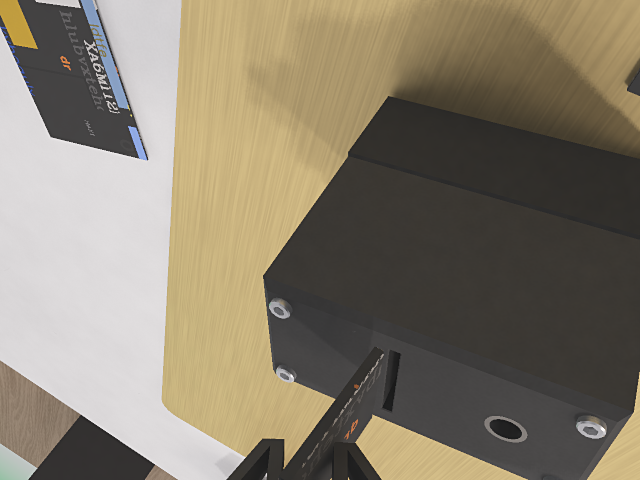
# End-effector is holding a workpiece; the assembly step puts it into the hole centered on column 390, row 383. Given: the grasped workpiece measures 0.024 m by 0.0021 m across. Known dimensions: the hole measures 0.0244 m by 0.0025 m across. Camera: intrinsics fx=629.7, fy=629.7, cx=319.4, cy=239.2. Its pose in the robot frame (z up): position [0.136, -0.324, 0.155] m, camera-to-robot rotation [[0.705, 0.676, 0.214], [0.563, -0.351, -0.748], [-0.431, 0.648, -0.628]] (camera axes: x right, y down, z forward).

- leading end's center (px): (373, 383)
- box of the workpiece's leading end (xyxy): [364, 345, 384, 417]
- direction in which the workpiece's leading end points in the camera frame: [0.55, -0.56, 0.62]
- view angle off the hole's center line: 59.2 degrees
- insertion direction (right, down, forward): [0.43, -0.65, 0.63]
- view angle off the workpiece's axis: 58.2 degrees
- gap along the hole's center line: 7 mm
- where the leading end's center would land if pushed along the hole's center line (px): (386, 356)
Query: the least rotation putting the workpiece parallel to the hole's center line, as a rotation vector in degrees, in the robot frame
[-2, 8, 0]
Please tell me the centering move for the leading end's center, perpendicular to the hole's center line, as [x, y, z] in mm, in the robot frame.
[7.3, -6.5, 0.0]
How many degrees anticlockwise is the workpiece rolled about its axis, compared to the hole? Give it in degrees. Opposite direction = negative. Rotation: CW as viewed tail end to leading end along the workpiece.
-1.3
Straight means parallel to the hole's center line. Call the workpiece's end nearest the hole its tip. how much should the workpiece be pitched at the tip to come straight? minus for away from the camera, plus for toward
+2.1°
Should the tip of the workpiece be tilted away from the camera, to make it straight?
No
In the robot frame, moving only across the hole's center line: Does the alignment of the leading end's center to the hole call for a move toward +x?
yes
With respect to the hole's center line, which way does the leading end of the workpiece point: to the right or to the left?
right
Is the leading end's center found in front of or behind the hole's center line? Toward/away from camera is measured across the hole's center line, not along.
in front
